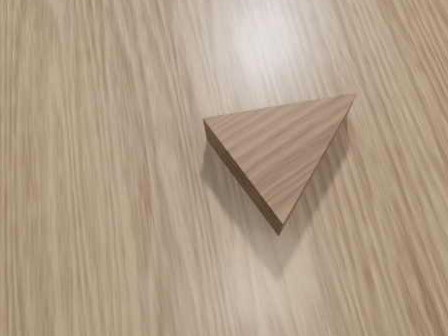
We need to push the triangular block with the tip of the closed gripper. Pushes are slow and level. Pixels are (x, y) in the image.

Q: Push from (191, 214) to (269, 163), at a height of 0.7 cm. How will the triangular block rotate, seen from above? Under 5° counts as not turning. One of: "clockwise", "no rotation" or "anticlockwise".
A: no rotation
